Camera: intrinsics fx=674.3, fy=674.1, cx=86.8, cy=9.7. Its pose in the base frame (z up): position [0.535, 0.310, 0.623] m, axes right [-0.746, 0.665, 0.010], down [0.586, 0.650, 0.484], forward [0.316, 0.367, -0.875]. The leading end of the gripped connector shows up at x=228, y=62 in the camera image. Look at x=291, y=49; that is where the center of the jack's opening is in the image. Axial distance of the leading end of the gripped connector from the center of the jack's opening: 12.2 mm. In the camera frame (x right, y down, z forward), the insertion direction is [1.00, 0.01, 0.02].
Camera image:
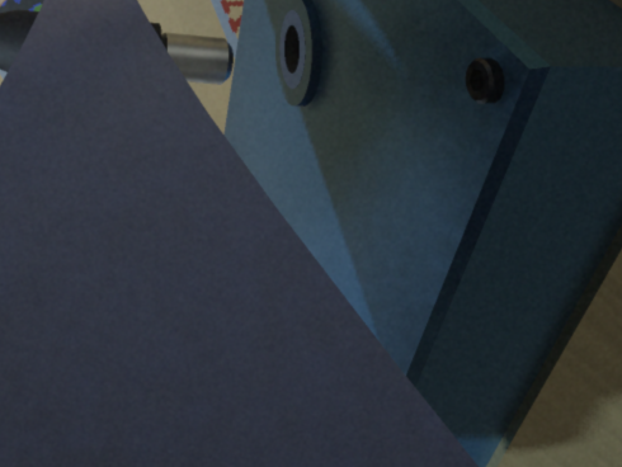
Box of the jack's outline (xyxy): [284, 25, 300, 73]
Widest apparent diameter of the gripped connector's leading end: 33 px
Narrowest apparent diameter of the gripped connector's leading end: 9 px
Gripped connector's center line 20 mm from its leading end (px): x=124, y=52
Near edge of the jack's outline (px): x=300, y=49
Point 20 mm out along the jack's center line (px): x=187, y=48
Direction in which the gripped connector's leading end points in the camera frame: [0.99, 0.10, 0.06]
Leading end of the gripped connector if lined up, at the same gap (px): x=228, y=48
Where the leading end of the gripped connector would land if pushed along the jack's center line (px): x=292, y=62
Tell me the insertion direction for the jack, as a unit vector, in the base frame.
[-0.73, 0.68, 0.00]
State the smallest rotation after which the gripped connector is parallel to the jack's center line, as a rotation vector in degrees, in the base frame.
[0, 0, 5]
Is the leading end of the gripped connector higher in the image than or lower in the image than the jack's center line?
Lower
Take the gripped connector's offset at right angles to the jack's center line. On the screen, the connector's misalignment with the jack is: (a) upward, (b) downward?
(b) downward
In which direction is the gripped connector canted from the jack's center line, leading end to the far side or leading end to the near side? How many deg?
3° to the far side
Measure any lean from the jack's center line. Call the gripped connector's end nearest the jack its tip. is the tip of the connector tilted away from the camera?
yes
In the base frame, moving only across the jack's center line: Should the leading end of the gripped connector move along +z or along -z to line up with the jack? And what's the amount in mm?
2 mm -z
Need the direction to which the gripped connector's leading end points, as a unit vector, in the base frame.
[-0.67, 0.75, 0.01]
